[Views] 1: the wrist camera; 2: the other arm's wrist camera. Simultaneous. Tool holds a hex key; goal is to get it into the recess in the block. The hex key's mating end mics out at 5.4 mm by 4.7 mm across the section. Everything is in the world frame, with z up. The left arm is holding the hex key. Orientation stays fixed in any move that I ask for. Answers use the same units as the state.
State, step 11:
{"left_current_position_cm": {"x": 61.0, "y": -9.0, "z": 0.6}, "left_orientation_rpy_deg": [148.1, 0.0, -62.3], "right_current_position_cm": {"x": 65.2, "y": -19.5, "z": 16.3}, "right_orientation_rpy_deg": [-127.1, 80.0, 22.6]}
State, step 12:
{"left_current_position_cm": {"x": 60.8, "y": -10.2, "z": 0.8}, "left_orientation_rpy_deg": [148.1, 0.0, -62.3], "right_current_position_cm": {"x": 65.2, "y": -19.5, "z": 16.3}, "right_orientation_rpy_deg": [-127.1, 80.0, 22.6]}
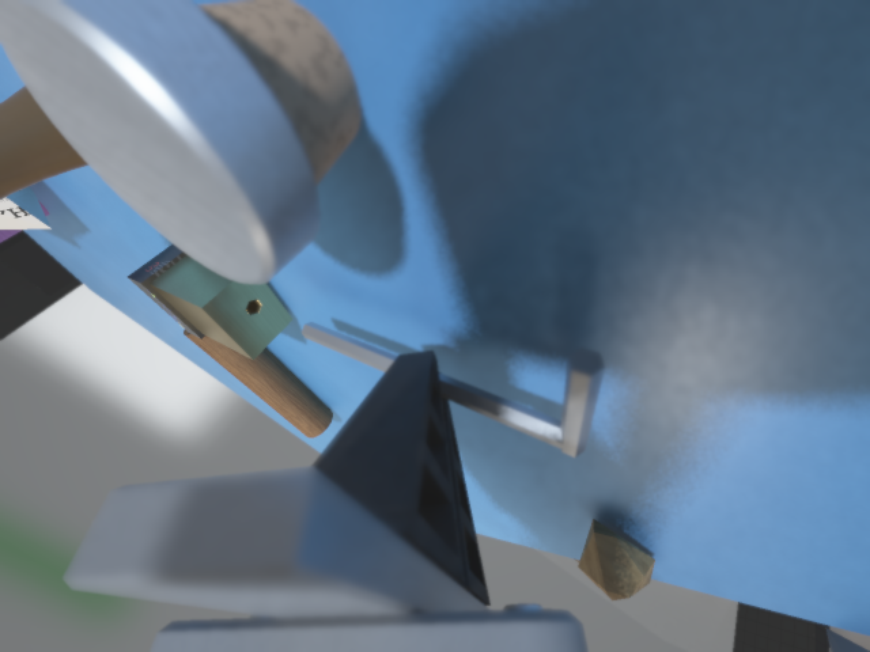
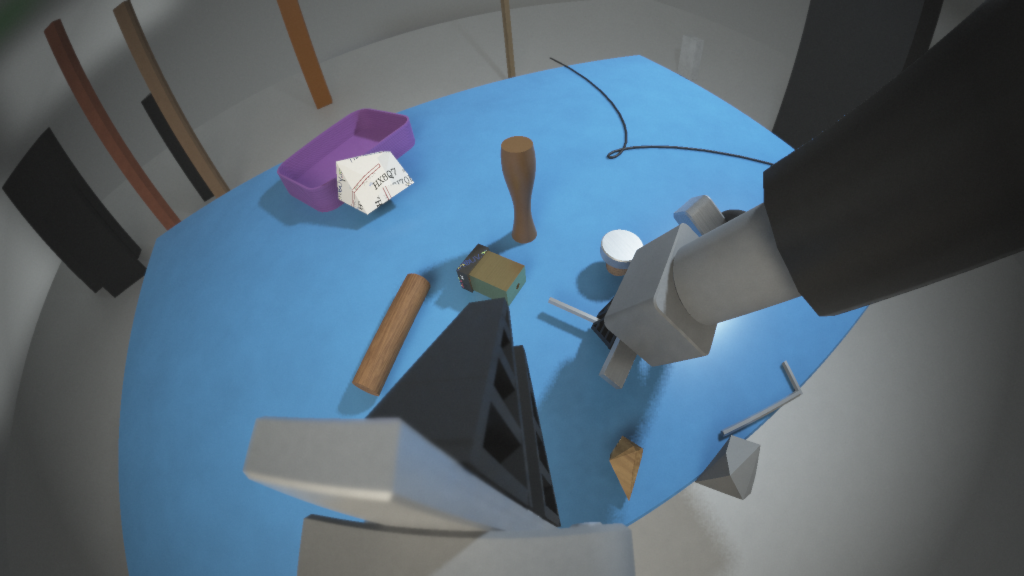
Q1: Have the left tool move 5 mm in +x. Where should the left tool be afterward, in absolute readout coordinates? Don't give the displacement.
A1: {"x": 61.3, "y": -10.2, "z": 0.8}
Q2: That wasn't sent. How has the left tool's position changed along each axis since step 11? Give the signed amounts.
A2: {"x": -0.2, "y": -1.2, "z": 0.2}
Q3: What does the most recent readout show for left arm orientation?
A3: [148.1, 0.0, -62.3]
